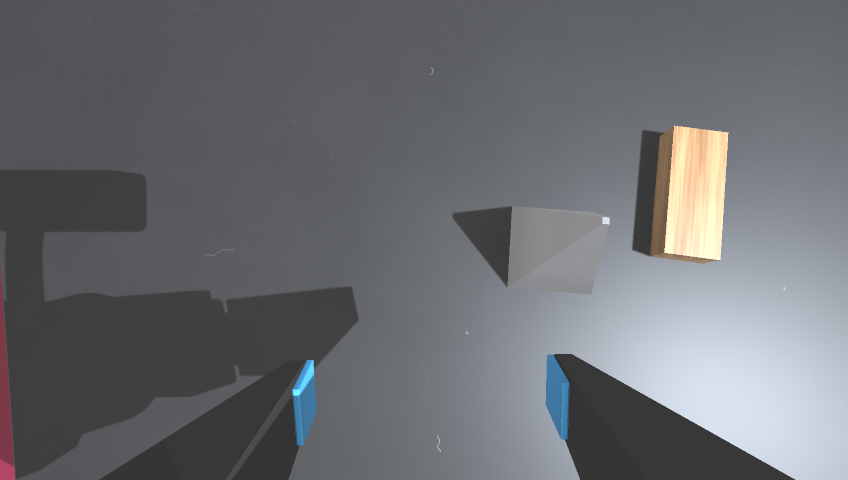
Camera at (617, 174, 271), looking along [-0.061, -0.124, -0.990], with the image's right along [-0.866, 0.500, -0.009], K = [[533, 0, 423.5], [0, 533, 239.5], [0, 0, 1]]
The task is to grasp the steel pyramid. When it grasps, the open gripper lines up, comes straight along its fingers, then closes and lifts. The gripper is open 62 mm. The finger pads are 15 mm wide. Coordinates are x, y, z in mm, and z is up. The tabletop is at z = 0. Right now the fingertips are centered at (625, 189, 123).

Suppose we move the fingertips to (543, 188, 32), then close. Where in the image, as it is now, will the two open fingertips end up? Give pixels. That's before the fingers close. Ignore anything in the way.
(517, 262) and (656, 259)

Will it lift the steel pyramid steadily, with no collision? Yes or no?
Yes

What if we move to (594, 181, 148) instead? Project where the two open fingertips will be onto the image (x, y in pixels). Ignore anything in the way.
(397, 296) and (669, 289)

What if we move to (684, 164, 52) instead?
(192, 379) and (347, 376)

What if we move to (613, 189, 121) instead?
(356, 361) and (582, 355)

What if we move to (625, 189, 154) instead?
(284, 404) and (577, 397)

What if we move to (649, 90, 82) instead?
(153, 161) and (323, 157)

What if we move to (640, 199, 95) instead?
(305, 424) and (501, 419)

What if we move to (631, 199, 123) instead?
(314, 428) and (547, 423)
